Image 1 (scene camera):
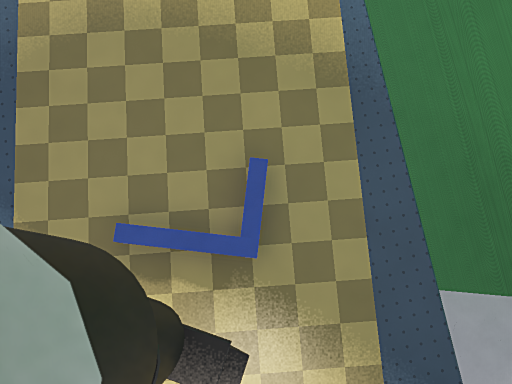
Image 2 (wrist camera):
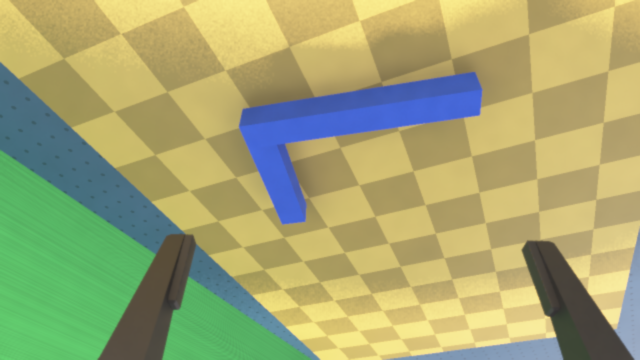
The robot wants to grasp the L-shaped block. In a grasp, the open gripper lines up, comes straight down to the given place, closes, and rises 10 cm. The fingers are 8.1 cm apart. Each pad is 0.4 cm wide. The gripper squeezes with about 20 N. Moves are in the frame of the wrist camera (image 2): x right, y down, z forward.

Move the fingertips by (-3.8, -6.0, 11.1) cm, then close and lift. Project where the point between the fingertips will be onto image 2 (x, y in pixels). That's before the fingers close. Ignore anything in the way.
(263, 90)

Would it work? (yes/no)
no
